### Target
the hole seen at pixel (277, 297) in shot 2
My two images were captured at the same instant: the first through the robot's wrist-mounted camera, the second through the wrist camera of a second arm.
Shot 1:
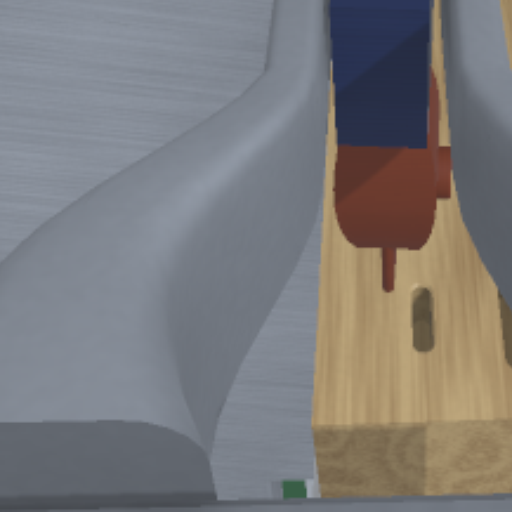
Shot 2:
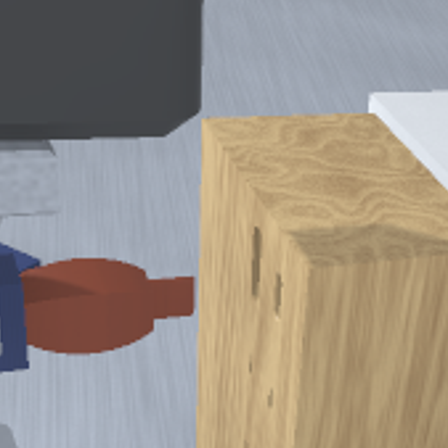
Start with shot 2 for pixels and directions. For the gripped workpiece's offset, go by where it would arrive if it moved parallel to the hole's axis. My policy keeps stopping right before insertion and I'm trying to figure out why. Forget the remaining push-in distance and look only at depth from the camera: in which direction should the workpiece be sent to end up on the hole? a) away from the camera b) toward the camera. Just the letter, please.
a

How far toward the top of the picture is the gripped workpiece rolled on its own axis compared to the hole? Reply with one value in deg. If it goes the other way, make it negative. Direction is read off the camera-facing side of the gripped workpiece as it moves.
-4
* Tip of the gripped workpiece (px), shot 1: (390, 262)
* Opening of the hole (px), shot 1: (421, 316)
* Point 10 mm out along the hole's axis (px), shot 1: (420, 257)
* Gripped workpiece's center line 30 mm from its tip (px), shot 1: (387, 25)
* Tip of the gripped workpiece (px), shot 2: (193, 295)
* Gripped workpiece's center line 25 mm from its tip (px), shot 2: (12, 313)
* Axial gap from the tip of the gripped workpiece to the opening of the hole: 14.4 mm
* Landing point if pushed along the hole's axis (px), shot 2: (285, 285)
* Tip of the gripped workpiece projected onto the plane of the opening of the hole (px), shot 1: (394, 350)

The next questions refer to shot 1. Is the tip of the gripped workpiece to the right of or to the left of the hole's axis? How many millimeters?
Left, 3.1 mm

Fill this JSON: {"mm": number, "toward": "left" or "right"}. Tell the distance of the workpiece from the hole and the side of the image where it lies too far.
{"mm": 3.1, "toward": "left"}
